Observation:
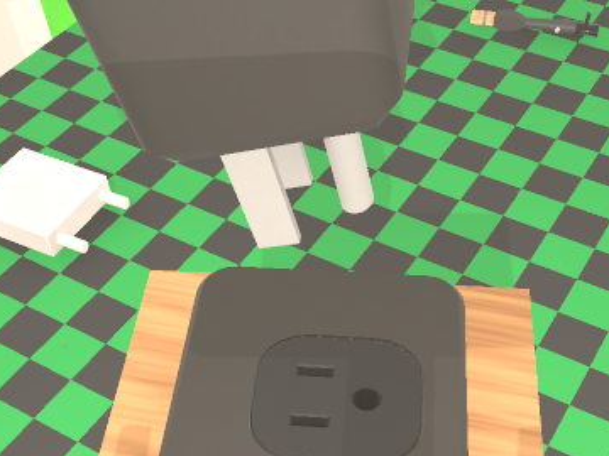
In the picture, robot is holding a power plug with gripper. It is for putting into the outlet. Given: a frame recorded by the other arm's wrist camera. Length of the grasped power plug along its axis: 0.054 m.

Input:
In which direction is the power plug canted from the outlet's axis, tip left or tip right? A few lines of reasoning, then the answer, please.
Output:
Tip at [319, 209]
20 mm back along its center line: [278, 76]
If it were straight, that would be at [318, 72]
The difference has a component of 39.9 px left
At about 8.05 px/mm, that's 39.9 / 8.05 = 5.0 mm
Its top leans asin(5.0 / 20) = 14° that way, so its tip points right
Answer: right
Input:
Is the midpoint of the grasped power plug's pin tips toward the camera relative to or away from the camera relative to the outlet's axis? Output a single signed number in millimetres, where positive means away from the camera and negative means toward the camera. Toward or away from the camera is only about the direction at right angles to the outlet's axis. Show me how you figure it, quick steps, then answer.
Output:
Tip at [319, 209], outlet at [337, 396]
Gap along the axis ≈ 44.2 mm
Pushed straight in, it lands at [321, 396]
Its miss has a component of 0.2 px away from the camera
Scale that way ≈ 3.94 px/mm
Offset = 0.2 / 3.94 = 0.1 mm
Answer: 0.1
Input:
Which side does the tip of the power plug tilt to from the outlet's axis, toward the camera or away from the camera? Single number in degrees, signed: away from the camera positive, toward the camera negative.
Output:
0
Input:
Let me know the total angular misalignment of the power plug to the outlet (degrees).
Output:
14 degrees
